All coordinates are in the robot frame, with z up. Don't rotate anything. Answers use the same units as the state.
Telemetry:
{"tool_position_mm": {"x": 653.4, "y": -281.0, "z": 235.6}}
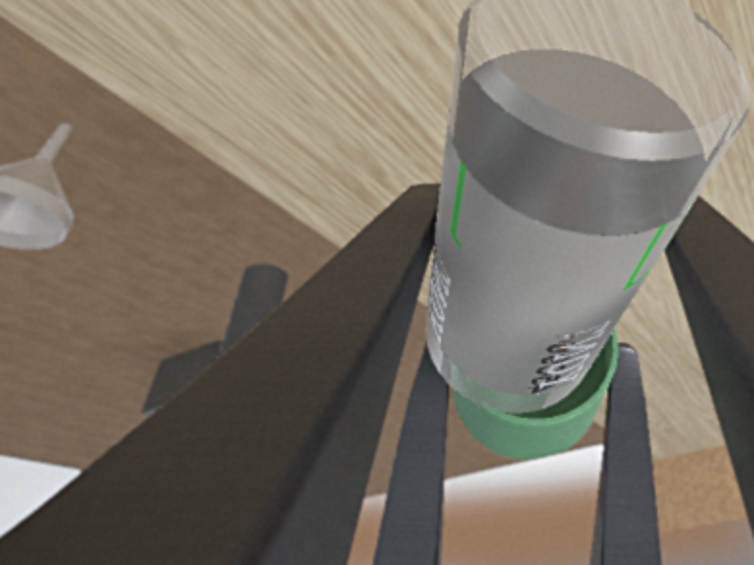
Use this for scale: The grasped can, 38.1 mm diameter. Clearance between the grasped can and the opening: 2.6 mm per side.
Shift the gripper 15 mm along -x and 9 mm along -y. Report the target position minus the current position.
{"x": -15.0, "y": -9.0, "z": 0.0}
